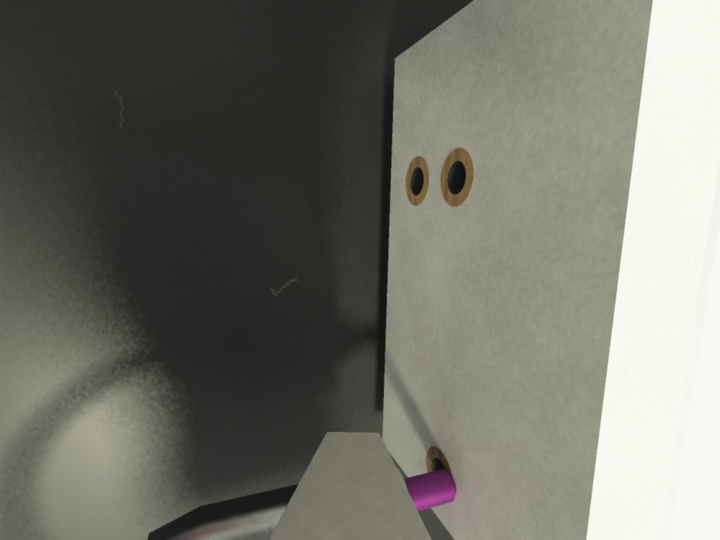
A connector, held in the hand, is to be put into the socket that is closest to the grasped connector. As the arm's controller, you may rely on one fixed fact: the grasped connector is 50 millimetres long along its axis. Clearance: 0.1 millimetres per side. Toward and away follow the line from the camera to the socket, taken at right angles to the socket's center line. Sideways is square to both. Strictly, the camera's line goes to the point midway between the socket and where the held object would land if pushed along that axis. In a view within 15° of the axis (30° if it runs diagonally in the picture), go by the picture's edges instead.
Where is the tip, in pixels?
(450, 484)
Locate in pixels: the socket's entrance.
(439, 473)
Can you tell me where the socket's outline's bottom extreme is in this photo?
(443, 489)
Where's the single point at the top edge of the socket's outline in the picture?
(434, 457)
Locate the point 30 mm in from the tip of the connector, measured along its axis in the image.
(289, 526)
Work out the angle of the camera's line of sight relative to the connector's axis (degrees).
62°
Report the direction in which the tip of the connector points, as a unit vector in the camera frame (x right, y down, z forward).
[0.93, -0.04, 0.35]
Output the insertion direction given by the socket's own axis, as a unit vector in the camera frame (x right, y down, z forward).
[0.93, -0.04, 0.35]
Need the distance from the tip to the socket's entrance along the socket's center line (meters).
0.0001 m
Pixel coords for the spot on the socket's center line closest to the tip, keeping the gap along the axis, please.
(438, 473)
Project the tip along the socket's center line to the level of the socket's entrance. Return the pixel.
(451, 484)
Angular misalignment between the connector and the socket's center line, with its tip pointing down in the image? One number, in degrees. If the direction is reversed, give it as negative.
0
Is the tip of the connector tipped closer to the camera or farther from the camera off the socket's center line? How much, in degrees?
0°
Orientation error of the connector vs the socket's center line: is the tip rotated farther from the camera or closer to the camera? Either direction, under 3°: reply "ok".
ok
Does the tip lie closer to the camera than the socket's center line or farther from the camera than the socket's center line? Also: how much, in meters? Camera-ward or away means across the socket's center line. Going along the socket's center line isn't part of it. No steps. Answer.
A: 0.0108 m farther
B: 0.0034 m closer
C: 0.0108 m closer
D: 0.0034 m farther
B
